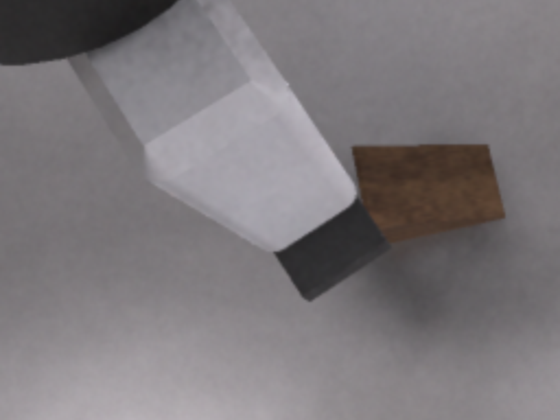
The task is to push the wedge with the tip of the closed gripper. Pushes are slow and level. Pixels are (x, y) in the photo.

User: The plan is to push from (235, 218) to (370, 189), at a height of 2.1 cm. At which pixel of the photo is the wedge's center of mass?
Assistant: (416, 191)

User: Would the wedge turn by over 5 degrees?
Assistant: No.
